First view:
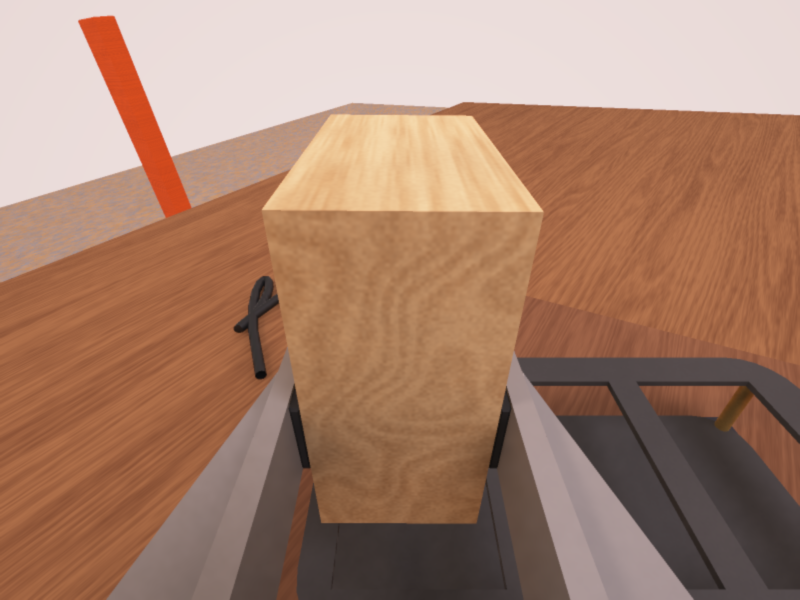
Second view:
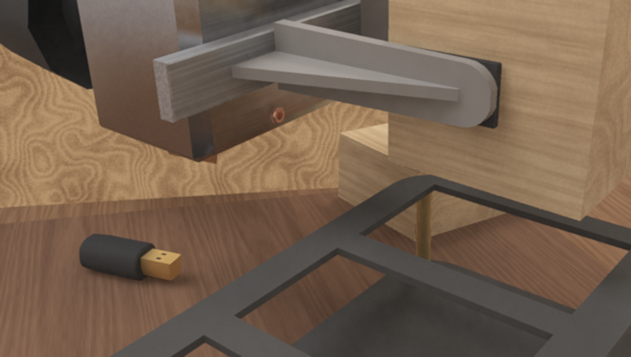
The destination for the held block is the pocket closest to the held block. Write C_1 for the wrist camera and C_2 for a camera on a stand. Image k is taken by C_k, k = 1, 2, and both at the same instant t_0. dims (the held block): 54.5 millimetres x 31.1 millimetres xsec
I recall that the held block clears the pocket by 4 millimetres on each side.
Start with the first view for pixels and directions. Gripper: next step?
Move the held block 4 mm to the right. Then slide it straight in.
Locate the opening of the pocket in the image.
[414, 462]
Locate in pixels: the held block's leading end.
[399, 415]
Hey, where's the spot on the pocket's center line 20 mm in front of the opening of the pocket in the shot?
[416, 416]
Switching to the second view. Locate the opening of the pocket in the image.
[492, 239]
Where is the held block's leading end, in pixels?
[505, 167]
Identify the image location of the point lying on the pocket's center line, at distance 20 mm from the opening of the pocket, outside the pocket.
[497, 173]
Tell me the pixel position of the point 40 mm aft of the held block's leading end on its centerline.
[518, 18]
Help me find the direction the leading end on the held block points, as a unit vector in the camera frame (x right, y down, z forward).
[0.04, 0.89, 0.45]
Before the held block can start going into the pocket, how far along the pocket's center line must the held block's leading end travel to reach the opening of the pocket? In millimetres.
20 mm
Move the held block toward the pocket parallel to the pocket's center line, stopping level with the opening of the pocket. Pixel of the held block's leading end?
[500, 233]
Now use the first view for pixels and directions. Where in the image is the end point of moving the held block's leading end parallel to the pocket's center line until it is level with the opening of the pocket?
[399, 462]
